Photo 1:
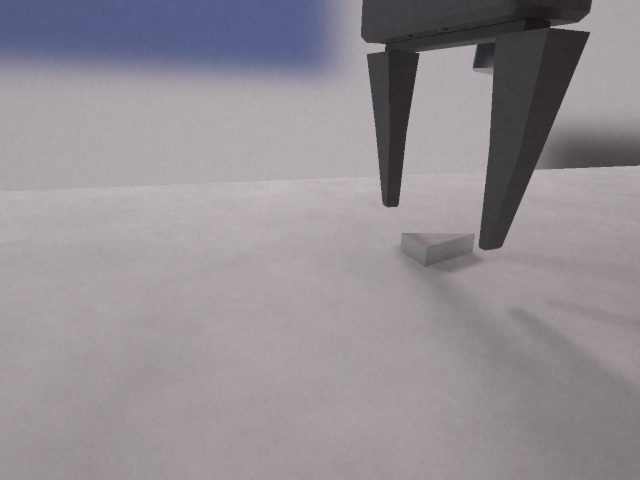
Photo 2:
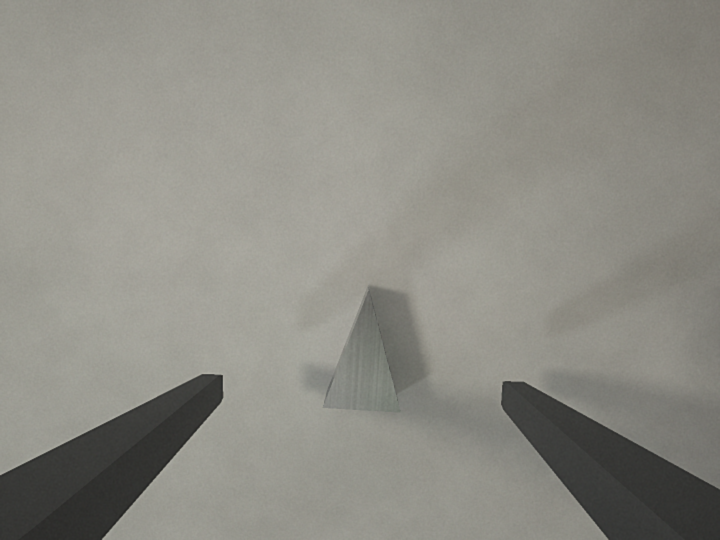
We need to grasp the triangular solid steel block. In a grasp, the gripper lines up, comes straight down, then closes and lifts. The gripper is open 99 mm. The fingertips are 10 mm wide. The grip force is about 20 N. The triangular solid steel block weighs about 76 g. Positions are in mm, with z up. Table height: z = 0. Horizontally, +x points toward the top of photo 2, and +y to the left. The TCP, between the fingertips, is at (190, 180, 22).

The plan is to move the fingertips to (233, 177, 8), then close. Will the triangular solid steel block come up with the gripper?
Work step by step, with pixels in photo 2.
Open fingertips: (245, 265) and (496, 269)
Their height above the table: 8 mm
Way in: clear.
Between the pads: nothing. They close 3 mm to the side of it.
Answer: No.

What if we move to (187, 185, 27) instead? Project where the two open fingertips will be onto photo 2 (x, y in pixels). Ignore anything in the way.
(202, 404) and (495, 411)
